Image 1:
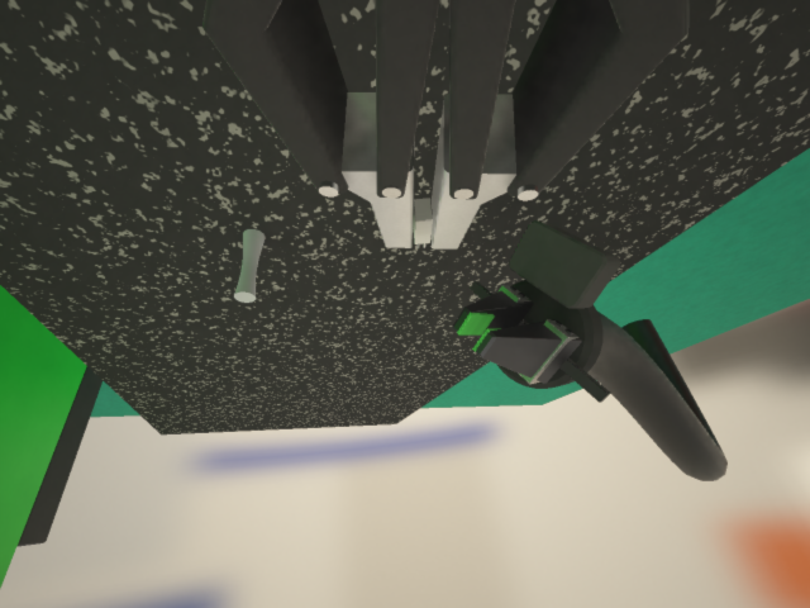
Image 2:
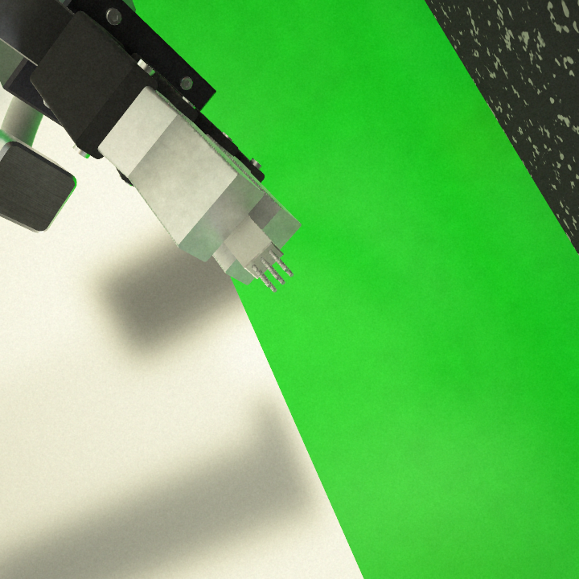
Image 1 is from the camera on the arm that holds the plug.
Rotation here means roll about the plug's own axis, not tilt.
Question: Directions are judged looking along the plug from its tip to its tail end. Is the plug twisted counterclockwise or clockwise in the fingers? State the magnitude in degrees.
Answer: Clockwise, 7 deg

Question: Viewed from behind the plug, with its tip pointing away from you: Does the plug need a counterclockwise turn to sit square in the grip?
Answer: No

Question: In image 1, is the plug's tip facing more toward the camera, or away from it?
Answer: Away

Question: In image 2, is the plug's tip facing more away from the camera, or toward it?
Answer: Toward

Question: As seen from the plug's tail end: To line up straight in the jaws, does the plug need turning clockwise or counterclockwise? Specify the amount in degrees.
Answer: Clockwise, 7 deg
